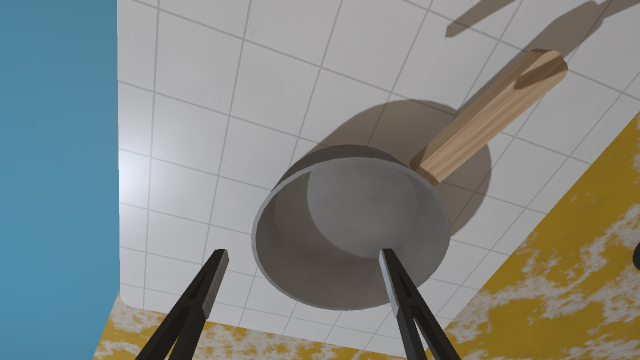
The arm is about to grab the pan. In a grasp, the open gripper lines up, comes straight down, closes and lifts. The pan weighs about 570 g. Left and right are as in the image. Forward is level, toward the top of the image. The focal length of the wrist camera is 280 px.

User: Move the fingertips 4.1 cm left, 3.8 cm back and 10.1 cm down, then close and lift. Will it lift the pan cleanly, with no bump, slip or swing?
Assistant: No.

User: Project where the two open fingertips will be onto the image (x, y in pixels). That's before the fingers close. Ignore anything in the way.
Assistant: [219, 199] and [299, 199]

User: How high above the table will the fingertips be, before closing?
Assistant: 2.7 cm

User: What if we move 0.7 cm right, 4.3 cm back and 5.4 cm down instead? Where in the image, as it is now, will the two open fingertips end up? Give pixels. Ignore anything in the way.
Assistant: [271, 243] and [366, 243]

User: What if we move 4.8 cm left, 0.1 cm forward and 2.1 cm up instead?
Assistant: [74, 298] and [256, 297]

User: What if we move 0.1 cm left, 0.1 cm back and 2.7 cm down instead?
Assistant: [240, 217] and [366, 216]
